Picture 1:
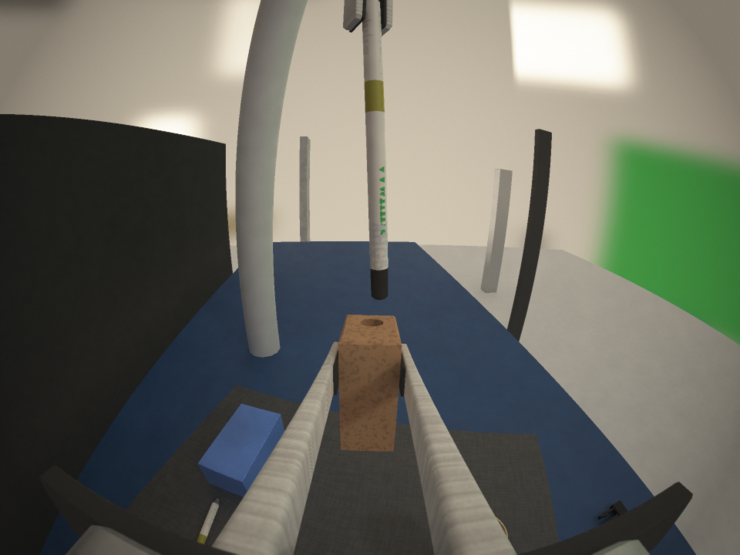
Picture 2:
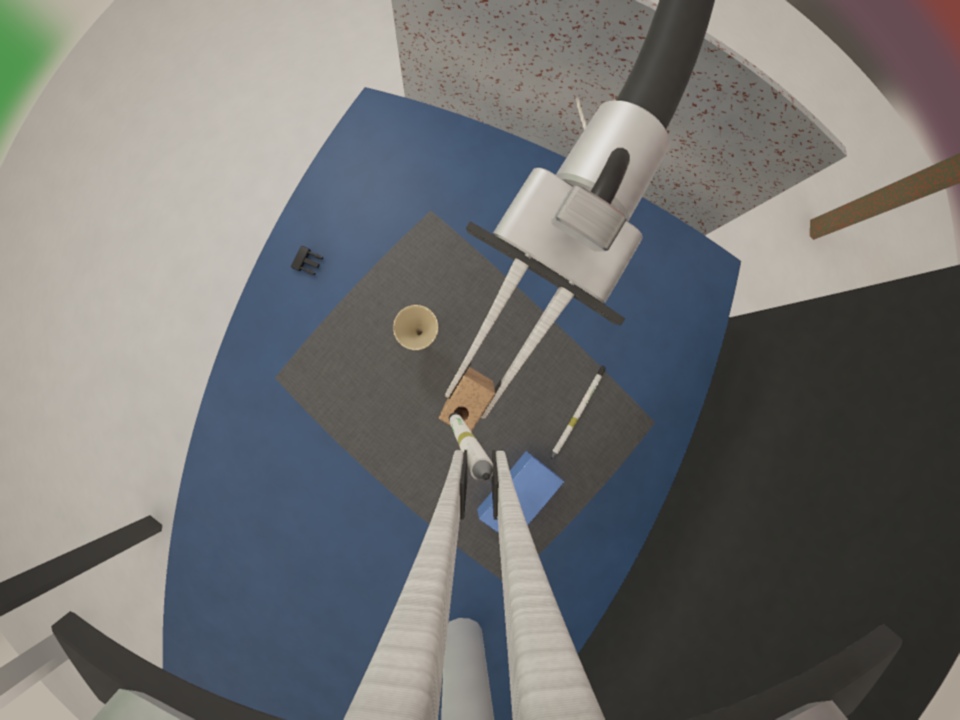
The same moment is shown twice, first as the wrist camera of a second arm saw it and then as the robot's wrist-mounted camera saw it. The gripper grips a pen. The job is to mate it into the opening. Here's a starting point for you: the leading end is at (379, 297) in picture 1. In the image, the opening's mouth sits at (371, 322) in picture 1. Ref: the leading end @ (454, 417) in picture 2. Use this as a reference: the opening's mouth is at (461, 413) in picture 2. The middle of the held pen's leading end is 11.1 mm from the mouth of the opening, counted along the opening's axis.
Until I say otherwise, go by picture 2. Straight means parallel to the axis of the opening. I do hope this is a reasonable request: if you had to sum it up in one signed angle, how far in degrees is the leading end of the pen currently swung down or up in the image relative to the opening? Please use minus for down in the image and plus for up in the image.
-7°
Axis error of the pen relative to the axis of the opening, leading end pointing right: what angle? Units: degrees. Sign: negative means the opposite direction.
-8
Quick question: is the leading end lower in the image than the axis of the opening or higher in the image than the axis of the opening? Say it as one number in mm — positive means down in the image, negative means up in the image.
-0.1
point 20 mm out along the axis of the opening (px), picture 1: (372, 278)
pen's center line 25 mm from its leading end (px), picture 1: (378, 242)
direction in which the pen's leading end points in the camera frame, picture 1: [0.03, 0.94, 0.35]
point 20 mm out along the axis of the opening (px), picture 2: (459, 421)
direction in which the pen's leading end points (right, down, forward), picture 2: [-0.13, 0.02, 0.99]
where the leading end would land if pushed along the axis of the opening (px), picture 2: (455, 413)
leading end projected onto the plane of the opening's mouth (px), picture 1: (378, 320)
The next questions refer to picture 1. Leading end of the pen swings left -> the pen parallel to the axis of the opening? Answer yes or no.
yes
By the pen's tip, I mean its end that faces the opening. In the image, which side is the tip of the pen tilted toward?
Right
